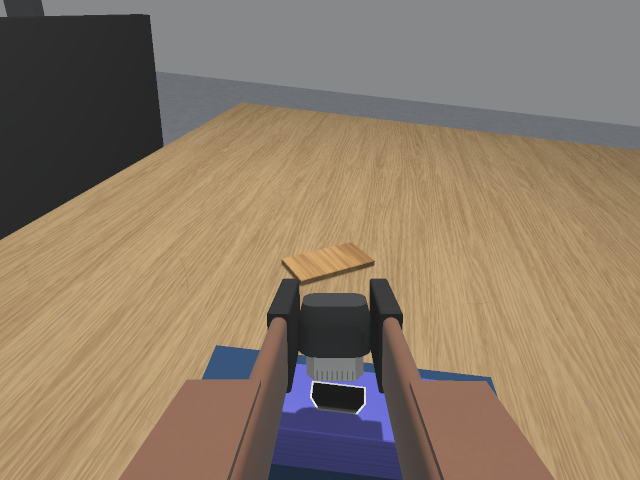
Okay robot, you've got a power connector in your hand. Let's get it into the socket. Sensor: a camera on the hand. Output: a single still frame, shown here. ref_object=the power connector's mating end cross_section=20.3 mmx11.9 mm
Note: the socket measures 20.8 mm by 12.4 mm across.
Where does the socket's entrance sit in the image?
[338, 397]

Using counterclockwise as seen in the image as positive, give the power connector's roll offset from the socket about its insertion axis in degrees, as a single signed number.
2

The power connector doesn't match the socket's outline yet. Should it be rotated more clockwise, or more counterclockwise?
It should be rotated more clockwise.

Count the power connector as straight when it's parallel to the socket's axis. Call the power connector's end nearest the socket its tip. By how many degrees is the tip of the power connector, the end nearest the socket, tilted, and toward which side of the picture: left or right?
7° to the right

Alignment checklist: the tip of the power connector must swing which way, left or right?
left

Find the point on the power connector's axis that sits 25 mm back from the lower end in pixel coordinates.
[334, 306]

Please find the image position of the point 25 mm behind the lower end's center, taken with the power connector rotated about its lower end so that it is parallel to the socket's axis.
[341, 319]

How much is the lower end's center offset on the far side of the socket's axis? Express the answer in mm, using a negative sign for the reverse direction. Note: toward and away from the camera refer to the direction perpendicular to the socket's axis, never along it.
-7

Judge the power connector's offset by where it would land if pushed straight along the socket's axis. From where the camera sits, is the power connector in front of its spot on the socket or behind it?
in front

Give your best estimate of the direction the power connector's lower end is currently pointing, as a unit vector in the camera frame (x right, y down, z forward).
[0.01, 0.99, 0.17]

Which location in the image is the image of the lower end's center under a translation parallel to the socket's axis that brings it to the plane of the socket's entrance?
[329, 412]

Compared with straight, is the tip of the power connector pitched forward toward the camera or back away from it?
The tip is pitched forward toward the camera.

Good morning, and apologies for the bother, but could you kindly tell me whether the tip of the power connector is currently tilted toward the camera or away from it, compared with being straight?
Toward
